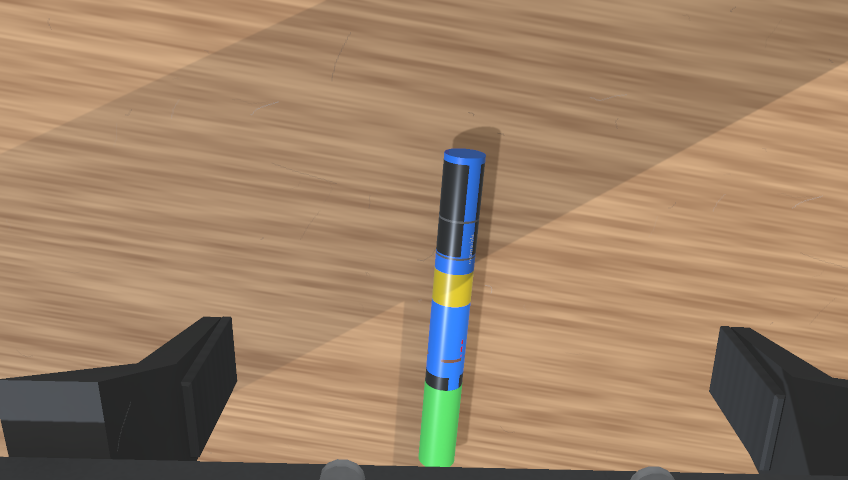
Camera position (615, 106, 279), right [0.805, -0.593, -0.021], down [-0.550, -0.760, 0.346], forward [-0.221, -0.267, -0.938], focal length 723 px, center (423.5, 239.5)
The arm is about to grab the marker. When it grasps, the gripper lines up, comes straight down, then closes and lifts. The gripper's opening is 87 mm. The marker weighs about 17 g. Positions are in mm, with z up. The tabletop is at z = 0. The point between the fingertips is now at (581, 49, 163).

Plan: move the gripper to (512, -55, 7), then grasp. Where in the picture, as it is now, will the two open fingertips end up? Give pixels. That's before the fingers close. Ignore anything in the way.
(367, 428) and (563, 432)

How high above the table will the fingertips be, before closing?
7 mm

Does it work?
Yes.
